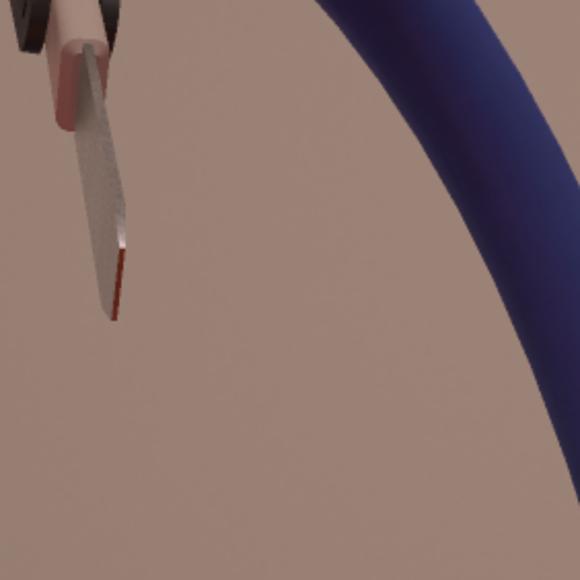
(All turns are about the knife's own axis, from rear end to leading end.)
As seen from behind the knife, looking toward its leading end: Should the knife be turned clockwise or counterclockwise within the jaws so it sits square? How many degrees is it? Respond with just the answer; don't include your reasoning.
Counterclockwise, 5°
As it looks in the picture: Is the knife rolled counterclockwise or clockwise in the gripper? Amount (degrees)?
Counterclockwise, 5°
